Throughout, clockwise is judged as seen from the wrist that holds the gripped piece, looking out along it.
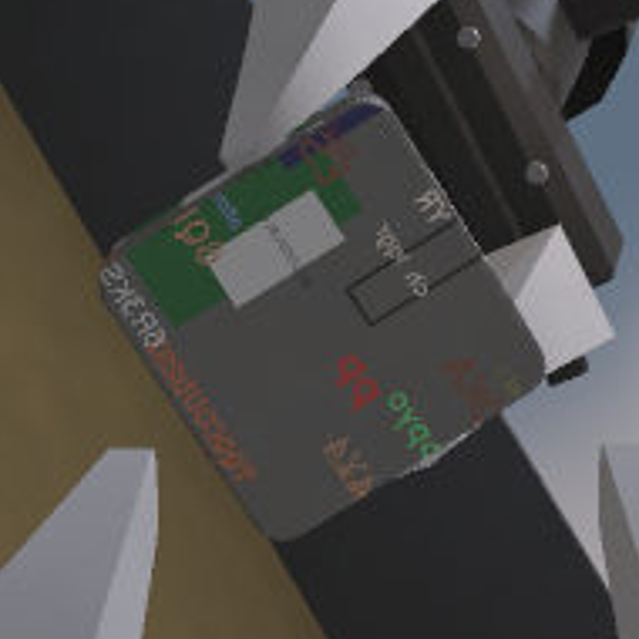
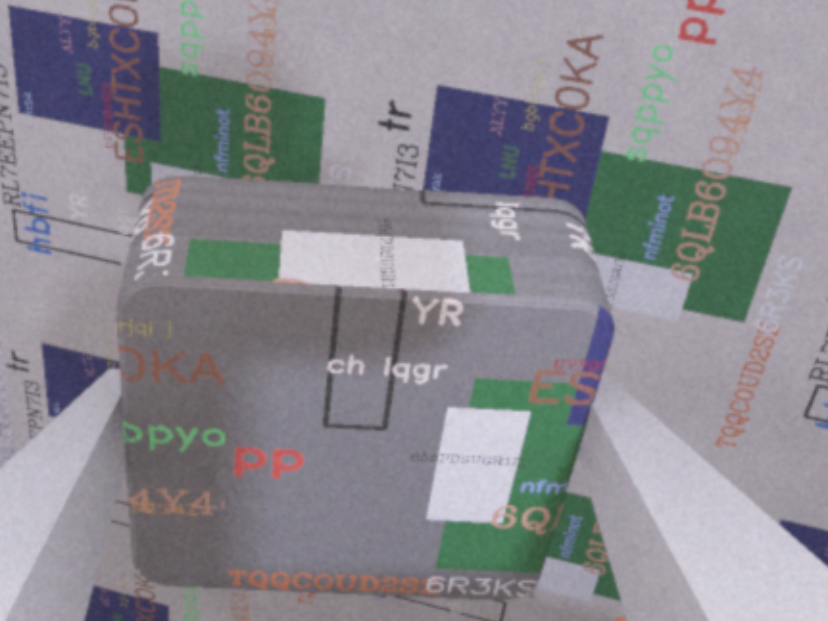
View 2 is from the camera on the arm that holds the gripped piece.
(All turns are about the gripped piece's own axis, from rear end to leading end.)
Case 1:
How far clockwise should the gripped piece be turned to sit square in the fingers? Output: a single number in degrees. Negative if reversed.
-5

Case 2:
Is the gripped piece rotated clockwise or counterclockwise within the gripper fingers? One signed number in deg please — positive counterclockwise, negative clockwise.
-5
